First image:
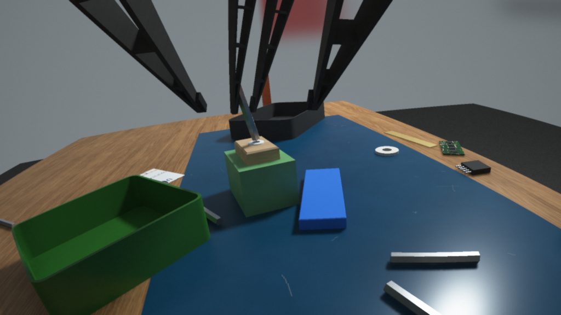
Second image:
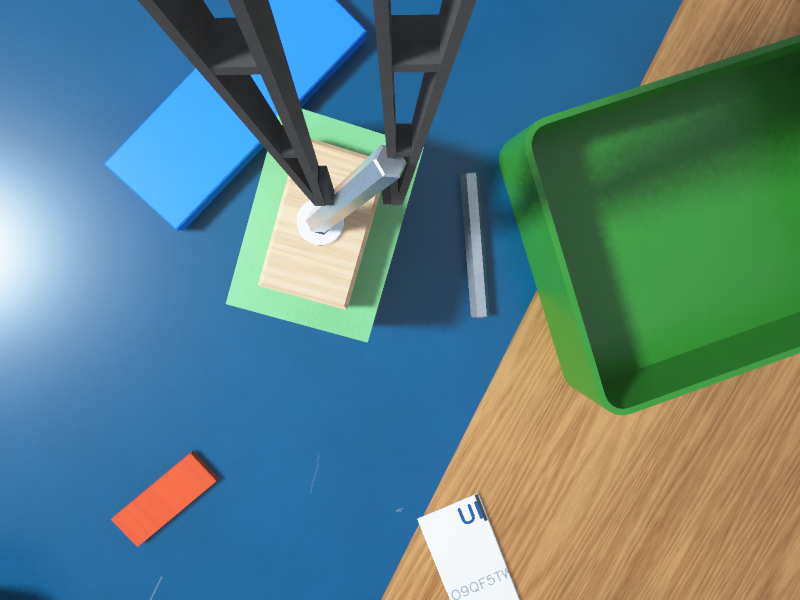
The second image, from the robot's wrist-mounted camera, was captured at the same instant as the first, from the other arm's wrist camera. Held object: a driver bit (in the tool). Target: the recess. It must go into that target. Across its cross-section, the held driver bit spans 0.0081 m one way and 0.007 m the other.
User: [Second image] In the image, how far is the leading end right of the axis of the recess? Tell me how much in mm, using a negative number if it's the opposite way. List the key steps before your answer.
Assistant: Leading end at (317, 221), recess at (320, 221)
Gap along the axis ≈ 2.9 mm
Pushed straight in, it lands at (318, 221)
Its miss has a component of 2.2 px left
Scale that way ≈ 3.16 px/mm
Offset = 2.2 / 3.16 = 0.7 mm
Answer: -0.7

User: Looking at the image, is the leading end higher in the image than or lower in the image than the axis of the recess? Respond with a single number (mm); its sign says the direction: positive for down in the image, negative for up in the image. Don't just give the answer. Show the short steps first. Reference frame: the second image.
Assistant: Leading end at (317, 221), recess at (320, 221)
Gap along the axis ≈ 2.9 mm
Pushed straight in, it lands at (318, 221)
Its miss has a component of 0.3 px down in the image
Scale that way ≈ 3.16 px/mm
Offset = 0.3 / 3.16 = 0.1 mm
Answer: +0.1

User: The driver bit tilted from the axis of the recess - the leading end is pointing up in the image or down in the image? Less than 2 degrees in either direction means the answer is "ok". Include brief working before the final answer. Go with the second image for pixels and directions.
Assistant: Leading end at (317, 221)
50 mm back along its center line: (374, 174)
If it were straight, that would be at (303, 211)
The difference has a component of 39.0 px up in the image
At about 4.4 px/mm, that's 39.0 / 4.4 = 8.9 mm
Its tail end leans asin(8.9 / 50) = 10° that way, so its leading end points down in the image
Answer: down

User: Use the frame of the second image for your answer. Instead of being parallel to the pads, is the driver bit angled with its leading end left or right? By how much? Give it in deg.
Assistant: left, 24 degrees

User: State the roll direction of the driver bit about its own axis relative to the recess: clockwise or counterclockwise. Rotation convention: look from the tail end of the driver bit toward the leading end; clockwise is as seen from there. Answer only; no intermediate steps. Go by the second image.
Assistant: counterclockwise

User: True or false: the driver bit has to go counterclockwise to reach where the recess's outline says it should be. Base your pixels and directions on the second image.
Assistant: False.

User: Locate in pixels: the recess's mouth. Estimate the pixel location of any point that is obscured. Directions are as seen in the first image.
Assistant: (255, 141)

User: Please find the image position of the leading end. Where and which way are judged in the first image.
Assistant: (256, 138)

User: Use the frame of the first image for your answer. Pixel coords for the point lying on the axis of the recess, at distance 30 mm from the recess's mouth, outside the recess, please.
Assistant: (251, 110)

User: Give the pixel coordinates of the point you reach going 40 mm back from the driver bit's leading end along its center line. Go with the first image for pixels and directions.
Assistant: (242, 102)

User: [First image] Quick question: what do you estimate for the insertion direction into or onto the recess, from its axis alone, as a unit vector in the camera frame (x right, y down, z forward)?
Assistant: [0.10, 0.95, 0.31]

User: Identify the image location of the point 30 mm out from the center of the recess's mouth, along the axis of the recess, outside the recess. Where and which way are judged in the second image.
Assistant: (313, 216)

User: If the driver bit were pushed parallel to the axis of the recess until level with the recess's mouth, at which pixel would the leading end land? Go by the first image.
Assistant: (256, 141)
